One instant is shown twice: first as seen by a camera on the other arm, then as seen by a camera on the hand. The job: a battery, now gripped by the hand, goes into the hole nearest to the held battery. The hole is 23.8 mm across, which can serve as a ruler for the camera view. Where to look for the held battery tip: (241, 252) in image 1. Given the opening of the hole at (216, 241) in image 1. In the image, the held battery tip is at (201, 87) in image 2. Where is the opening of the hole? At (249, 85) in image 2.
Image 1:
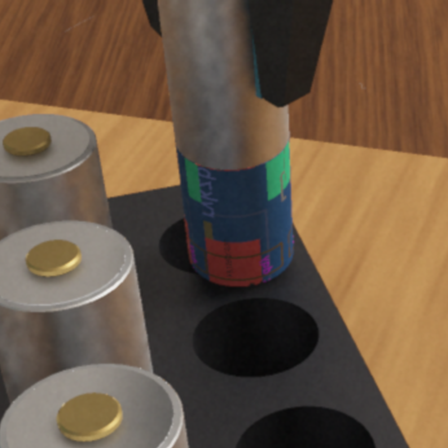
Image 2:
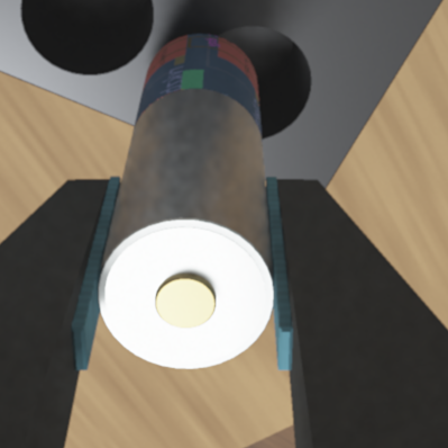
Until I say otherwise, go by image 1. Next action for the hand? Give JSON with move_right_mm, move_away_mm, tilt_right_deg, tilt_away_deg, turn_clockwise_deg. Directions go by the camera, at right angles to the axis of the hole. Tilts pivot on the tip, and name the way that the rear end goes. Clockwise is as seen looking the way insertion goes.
{"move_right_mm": -4.9, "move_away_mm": 8.0, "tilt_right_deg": -1, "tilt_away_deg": 6, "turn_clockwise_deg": 0}
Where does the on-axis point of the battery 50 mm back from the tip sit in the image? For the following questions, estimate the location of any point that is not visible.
(223, 28)
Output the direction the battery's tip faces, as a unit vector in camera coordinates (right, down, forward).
[0.00, 0.68, 0.73]
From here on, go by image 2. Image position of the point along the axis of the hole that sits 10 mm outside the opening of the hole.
(255, 107)
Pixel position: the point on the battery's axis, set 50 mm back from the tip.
(191, 216)
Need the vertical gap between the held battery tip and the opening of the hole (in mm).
2.1 mm
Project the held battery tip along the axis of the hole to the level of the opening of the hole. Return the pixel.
(200, 82)
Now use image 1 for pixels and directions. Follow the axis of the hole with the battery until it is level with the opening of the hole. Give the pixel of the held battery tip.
(242, 261)
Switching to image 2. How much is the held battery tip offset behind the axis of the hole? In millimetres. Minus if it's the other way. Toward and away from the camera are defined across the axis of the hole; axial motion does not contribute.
-2.7
